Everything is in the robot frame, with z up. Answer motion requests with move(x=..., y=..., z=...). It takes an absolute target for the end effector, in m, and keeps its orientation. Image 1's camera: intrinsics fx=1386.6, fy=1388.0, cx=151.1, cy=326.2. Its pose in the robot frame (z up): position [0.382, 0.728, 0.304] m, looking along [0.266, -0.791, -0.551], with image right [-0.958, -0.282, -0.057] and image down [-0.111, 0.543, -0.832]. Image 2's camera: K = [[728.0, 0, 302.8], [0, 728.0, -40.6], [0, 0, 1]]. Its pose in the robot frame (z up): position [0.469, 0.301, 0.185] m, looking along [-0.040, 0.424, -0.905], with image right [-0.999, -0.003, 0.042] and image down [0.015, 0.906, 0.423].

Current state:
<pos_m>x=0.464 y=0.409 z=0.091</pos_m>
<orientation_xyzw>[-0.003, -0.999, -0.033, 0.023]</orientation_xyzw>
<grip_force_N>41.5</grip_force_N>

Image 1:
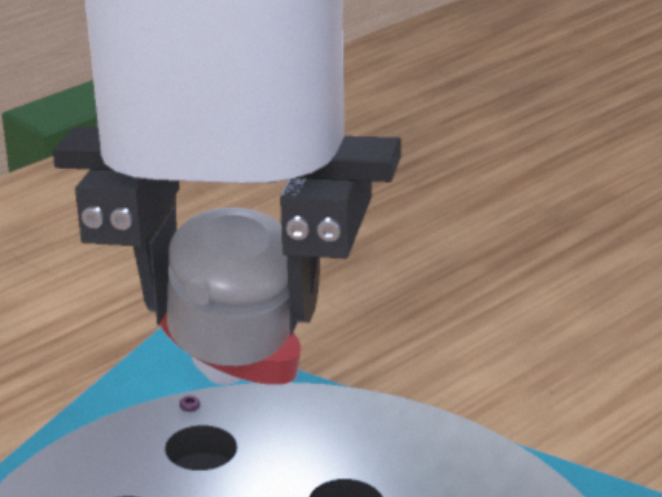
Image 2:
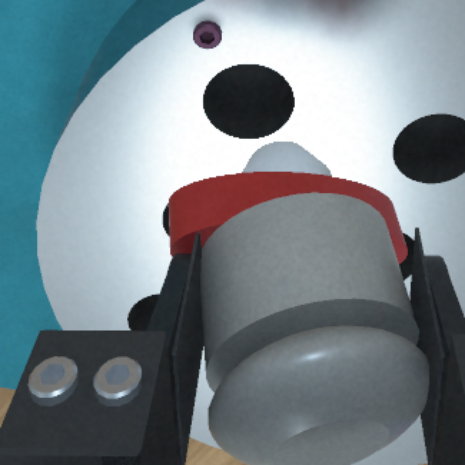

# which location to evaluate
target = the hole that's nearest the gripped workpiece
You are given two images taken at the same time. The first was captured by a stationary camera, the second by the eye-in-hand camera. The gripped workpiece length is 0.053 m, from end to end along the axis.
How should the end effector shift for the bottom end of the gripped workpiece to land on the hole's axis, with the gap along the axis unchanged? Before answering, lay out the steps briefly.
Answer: Now at x=0.464 y=0.409 z=0.091
Move by x=0.007 y=0.005 z=0.000
x: 0.464 + 0.007 = 0.471
y: 0.409 + 0.005 = 0.414
z: 0.091 + 0.000 = 0.091
=> move(x=0.471, y=0.414, z=0.091)
